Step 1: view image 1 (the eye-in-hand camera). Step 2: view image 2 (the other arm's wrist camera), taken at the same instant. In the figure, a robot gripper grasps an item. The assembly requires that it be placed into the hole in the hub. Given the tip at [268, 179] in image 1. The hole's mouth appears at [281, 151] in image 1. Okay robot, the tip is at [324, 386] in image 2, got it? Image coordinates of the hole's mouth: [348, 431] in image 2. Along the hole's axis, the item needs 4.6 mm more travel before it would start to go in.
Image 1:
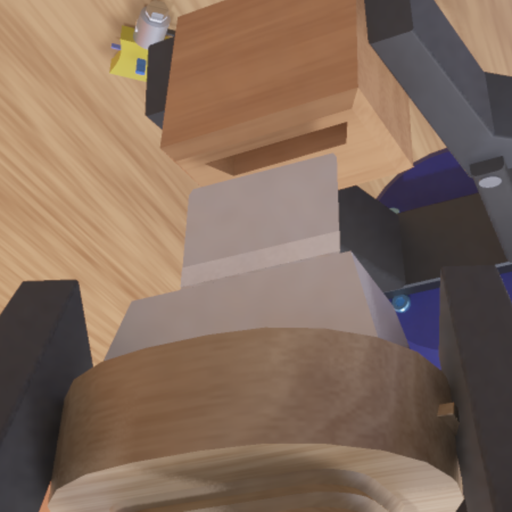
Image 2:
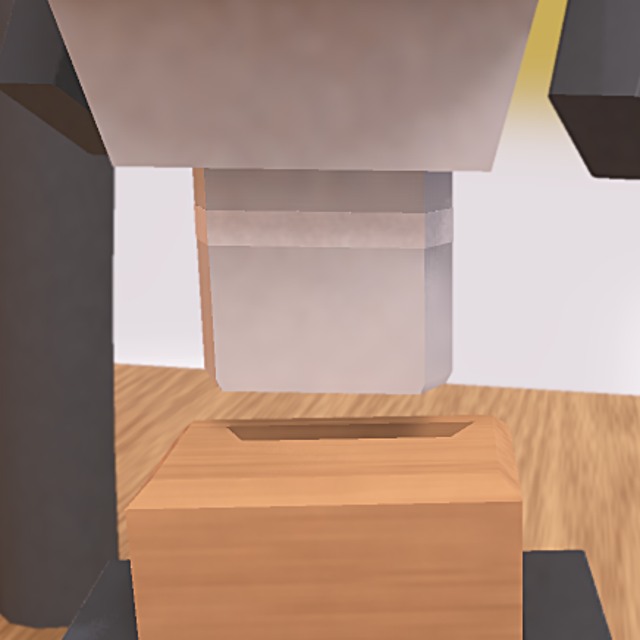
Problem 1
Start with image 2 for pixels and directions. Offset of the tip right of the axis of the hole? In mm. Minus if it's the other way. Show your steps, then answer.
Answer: Tip at [324, 386], hole at [348, 431]
Gap along the axis ≈ 4.6 mm
Pushed straight in, it lands at [327, 431]
Its miss has a component of 21.6 px left
Scale that way ≈ 10.11 px/mm
Offset = 21.6 / 10.11 = 2.1 mm
Answer: -2.1

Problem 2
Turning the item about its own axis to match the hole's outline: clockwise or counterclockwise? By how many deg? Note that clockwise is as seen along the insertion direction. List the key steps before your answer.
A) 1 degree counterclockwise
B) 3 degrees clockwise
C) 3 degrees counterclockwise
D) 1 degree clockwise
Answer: Across its tip, its midline runs from [210, 384] to [439, 388]
Matched to the hole, that would run from [208, 386] to [440, 386]
So it's rolled about 3° clockwise
Answer: C

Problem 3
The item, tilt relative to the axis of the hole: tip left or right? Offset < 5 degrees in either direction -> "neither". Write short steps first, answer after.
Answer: Tip at [324, 386]
30 mm back along its center line: [314, 68]
If it were straight, that would be at [308, 68]
The difference has a component of 6.5 px right
At about 11.08 px/mm, that's 6.5 / 11.08 = 0.6 mm
Its back end leans asin(0.6 / 30) = 1° that way, so its tip points left
Answer: neither
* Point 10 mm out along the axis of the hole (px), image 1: [279, 204]
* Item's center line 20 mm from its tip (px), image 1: [265, 293]
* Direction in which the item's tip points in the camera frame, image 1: [-0.04, -0.81, 0.59]
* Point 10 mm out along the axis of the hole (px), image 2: [344, 333]
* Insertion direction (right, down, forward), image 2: [0.01, 0.96, 0.29]
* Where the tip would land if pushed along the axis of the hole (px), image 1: [269, 155]

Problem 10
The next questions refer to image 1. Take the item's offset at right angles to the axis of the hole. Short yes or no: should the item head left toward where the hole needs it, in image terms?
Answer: No

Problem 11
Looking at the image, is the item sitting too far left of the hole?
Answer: Yes
